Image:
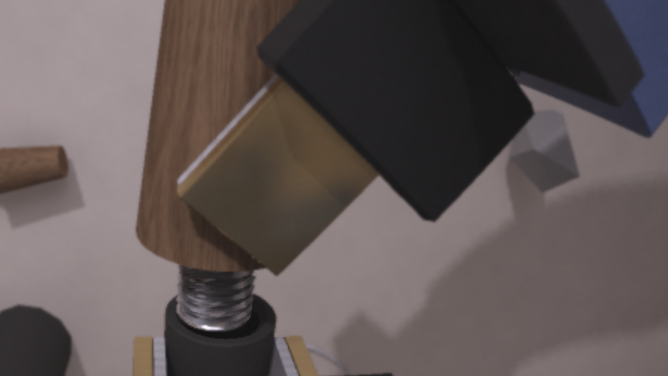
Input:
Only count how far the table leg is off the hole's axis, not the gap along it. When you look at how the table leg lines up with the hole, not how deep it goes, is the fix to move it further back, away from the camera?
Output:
Yes
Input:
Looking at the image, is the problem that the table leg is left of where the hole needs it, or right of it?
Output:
It's left of it.
